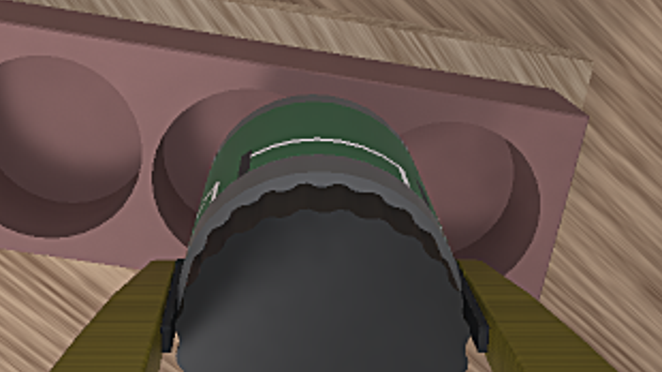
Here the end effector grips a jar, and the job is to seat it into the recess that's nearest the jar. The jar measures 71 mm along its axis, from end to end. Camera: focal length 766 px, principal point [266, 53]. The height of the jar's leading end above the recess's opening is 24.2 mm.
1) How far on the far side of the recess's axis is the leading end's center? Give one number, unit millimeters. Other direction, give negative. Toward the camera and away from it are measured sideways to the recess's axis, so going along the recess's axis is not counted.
-5.7
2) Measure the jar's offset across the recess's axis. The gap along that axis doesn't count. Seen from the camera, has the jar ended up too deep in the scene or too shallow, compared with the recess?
Too shallow
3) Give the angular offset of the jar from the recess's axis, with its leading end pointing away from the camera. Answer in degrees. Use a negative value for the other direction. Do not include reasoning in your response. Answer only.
+0.2
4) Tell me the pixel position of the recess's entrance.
[247, 181]
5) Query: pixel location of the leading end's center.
[312, 193]
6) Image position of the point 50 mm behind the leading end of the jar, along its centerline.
[318, 286]
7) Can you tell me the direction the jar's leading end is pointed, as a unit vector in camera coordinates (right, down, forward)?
[0.03, -0.23, 0.97]
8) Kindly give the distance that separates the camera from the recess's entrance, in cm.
24.2 cm
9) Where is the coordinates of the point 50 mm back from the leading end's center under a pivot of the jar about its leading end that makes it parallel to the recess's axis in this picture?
[325, 287]
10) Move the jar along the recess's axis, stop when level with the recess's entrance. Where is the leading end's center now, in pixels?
[307, 161]
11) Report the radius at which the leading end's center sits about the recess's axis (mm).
19.9 mm
